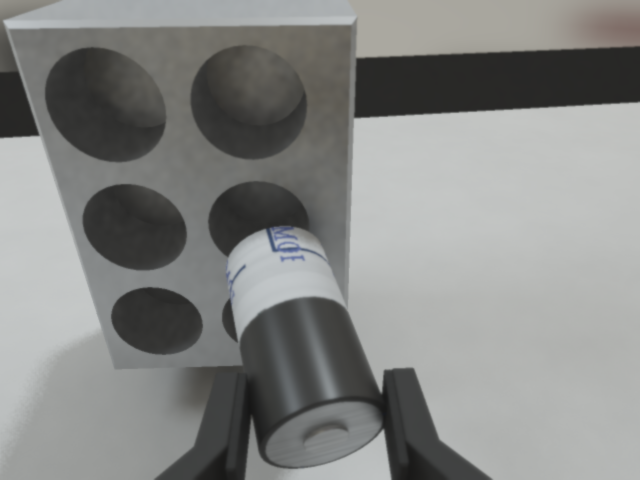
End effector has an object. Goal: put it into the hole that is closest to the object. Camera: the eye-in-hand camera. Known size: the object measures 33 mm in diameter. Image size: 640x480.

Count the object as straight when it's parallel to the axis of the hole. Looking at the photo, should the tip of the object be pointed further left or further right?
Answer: It should be pointed further right.
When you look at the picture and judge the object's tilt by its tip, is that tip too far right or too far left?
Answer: The tip is too far left.
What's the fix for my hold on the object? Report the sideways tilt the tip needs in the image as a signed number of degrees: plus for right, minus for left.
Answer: 14°
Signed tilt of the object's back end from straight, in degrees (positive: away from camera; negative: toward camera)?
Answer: +8°
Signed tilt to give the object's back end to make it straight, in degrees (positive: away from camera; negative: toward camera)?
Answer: -8°
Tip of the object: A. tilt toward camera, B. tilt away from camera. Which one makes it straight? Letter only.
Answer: B
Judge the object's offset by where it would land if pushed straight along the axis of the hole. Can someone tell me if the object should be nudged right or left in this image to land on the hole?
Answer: It should be nudged left.
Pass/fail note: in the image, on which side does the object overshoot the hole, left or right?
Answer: Right
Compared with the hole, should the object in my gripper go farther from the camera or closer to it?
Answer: It should go closer to the camera.
